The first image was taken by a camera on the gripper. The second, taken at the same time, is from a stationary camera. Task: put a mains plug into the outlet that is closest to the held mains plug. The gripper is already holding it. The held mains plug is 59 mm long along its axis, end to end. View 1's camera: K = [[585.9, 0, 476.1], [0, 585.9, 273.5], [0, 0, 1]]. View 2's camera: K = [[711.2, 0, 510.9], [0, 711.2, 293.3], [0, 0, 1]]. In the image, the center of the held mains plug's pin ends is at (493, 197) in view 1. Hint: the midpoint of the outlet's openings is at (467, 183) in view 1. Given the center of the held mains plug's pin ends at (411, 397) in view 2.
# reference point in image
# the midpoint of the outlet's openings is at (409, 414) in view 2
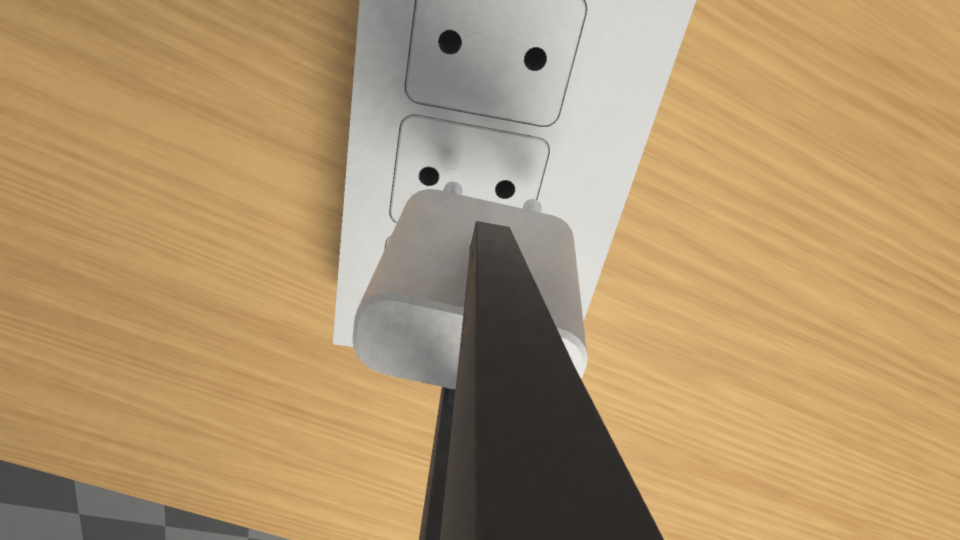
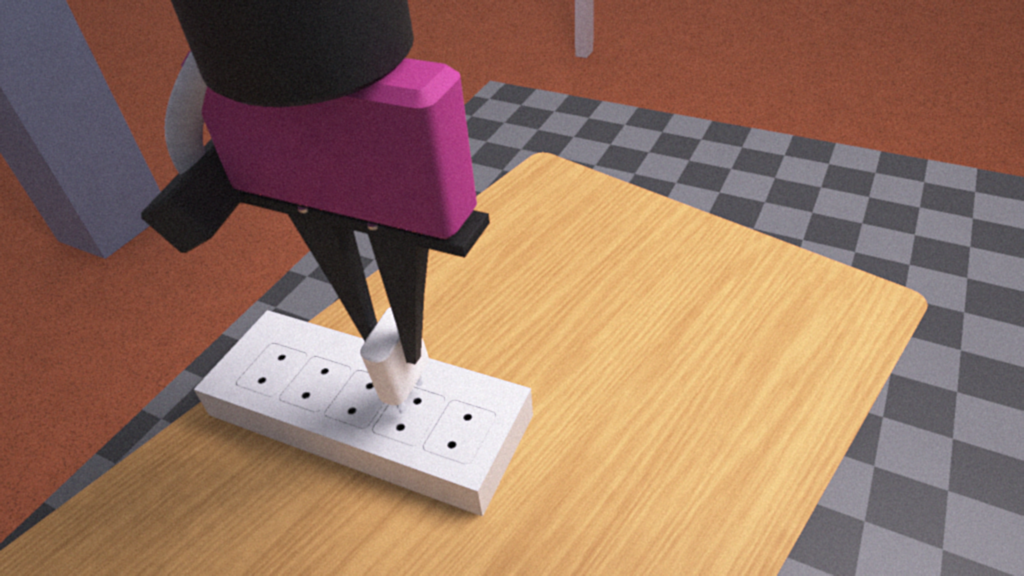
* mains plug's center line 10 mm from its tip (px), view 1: (490, 216)
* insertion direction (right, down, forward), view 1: [-0.01, -0.52, 0.85]
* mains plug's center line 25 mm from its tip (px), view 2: (401, 371)
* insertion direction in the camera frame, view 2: [0.07, 0.72, 0.69]
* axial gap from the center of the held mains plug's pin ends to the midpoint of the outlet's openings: 7.5 mm
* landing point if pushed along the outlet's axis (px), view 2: (413, 405)
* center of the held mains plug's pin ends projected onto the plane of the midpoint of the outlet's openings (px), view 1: (491, 185)
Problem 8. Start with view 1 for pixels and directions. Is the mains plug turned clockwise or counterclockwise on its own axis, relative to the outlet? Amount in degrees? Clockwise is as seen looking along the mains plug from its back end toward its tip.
1° clockwise
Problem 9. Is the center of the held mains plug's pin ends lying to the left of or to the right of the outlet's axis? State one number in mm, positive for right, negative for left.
+6.0
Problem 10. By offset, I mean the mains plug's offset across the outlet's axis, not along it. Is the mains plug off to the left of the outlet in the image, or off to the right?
It's off to the right.
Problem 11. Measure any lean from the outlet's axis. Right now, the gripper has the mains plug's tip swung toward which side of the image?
Right
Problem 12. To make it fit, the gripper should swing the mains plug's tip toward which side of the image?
Left
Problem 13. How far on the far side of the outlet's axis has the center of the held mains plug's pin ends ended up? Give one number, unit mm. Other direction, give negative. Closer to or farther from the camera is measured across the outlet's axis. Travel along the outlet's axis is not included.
+0.9
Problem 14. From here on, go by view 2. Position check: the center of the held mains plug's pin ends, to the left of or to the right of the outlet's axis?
right
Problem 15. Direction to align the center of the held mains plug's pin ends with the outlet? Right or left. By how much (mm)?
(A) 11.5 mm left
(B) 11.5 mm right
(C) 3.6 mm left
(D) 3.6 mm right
C
